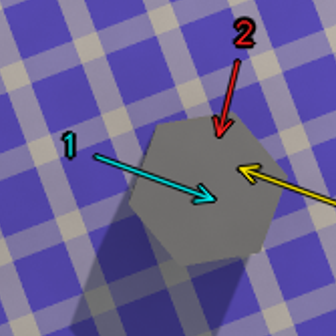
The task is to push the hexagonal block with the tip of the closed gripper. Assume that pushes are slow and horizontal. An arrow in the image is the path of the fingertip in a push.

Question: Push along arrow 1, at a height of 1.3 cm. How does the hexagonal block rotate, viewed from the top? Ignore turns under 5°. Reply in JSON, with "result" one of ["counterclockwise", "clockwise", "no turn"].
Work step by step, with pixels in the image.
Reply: The push goes from (96, 156) to (212, 199).
In the image, it goes mostly right.
The center of mass is at (207, 186).
The push's line passes below the center of mass.
Pushing right, below the center of mass, turns it counterclockwise.
Answer: {"result": "counterclockwise"}
